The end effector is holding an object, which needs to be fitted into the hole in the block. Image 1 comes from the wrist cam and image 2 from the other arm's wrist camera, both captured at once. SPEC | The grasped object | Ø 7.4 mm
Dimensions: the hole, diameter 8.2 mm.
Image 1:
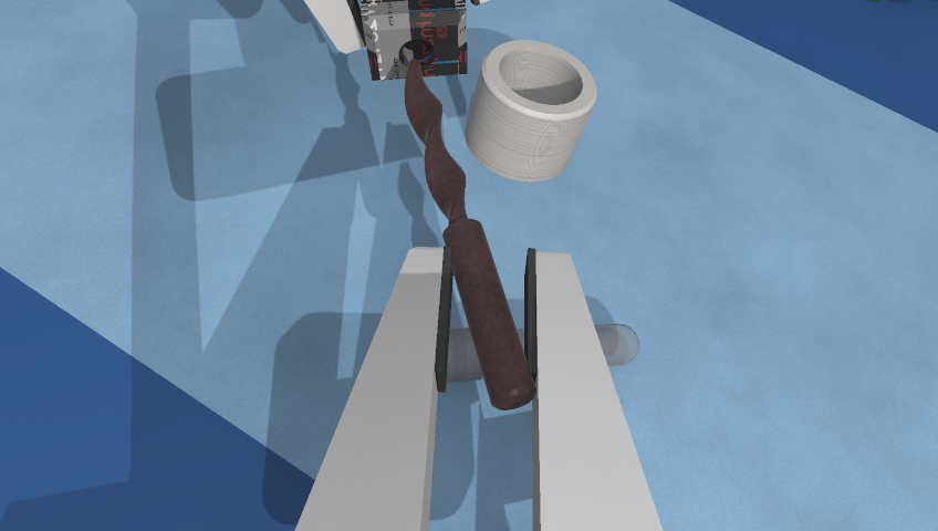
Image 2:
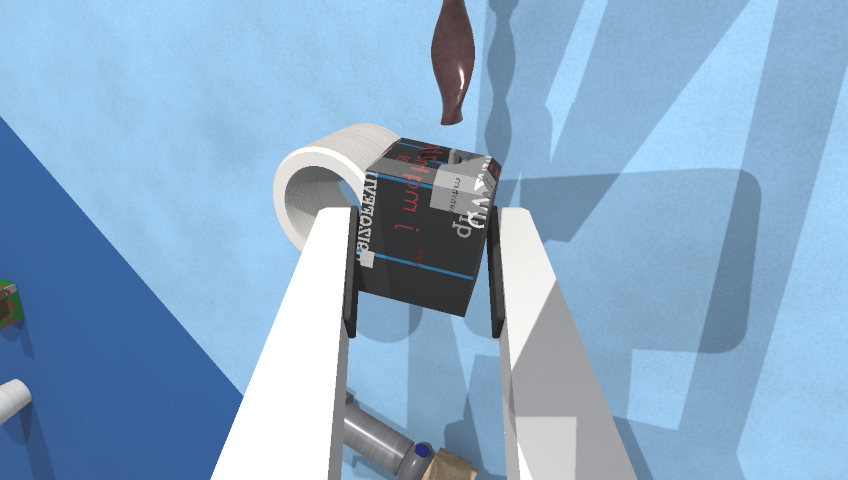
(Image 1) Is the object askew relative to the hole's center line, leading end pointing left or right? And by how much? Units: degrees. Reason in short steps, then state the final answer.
Leading end at (413, 72)
50 mm back along its center line: (473, 267)
If it were straight, that would be at (428, 273)
The difference has a component of 45.5 px right
At about 5.78 px/mm, that's 45.5 / 5.78 = 7.9 mm
Its rear end leans asin(7.9 / 50) = 9° that way, so its leading end points left
Answer: Left, 9°

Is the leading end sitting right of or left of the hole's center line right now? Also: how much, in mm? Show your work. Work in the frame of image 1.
Leading end at (413, 72), hole at (417, 54)
Gap along the axis ≈ 7.3 mm
Pushed straight in, it lands at (411, 49)
Its miss has a component of 5.4 px left
Scale that way ≈ 4.6 px/mm
Offset = 5.4 / 4.6 = 1.2 mm
Answer: Left, 1.2 mm

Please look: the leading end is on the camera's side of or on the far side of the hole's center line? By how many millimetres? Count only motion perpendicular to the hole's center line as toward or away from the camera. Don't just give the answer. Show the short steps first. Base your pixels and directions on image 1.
Image 1: leading end at (413, 72), hole at (417, 54)
Image 2: leading end at (451, 120), hole at (440, 156)
Let g be the gap along the axis, d the offset away from image 1's camera, and s the offset to the right in image 1
s ≈ -1.2 mm
In image 1 it looks 3.5 mm out along the axis: 0.65 g + 0.76 d = 3.5
In image 2 it looks 6.4 mm out along the axis: 0.95 g + 0.31 d + 0.05 s = 6.4
Solving: g = 7.3 mm, d = -1.7 mm
Answer: Camera's side, 1.7 mm

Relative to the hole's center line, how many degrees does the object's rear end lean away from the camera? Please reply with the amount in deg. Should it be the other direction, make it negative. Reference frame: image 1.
0

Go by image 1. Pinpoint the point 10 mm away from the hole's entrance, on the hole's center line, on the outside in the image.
(420, 86)

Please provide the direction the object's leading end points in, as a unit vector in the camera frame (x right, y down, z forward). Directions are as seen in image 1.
[-0.25, -0.82, 0.51]

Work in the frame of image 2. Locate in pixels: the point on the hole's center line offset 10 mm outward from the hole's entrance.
(449, 102)

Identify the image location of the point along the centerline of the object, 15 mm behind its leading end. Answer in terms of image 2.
(453, 30)

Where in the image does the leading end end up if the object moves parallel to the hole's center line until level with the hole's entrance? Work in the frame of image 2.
(444, 160)

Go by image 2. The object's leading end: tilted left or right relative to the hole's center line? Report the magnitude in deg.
Right, 9°
